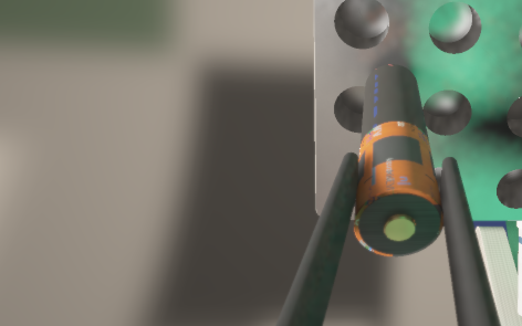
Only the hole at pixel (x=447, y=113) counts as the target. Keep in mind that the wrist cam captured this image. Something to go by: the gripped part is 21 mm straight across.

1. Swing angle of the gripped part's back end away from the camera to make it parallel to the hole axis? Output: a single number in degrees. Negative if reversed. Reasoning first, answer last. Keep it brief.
Tip at (391, 87)
50 mm back along its center line: (396, 169)
If it were straight, that would be at (389, 151)
The difference has a component of 19.0 px away from the camera
At about 3.2 px/mm, that's 19.0 / 3.2 = 5.9 mm
Its back end leans asin(5.9 / 50) = 7° that way, so its tip points towards the camera
=> -7
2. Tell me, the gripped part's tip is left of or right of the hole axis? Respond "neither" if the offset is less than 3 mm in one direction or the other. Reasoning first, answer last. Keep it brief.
Tip at (391, 87), hole at (447, 113)
Gap along the axis ≈ 5.8 mm
Pushed straight in, it lands at (391, 82)
Its miss has a component of 50.0 px left
Scale that way ≈ 2.37 px/mm
Offset = 50.0 / 2.37 = 21.1 mm
=> left
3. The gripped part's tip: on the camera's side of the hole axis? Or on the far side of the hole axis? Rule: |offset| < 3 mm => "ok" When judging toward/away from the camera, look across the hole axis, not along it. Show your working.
Tip at (391, 87), hole at (447, 113)
Gap along the axis ≈ 5.8 mm
Pushed straight in, it lands at (391, 82)
Its miss has a component of 38.5 px towards the camera
Scale that way ≈ 2.2 px/mm
Offset = 38.5 / 2.2 = 17.5 mm
=> camera's side
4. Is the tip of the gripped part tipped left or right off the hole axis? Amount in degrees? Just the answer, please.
left, 1 degree
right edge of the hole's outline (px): (471, 109)
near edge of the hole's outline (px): (444, 90)
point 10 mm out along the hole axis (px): (450, 123)
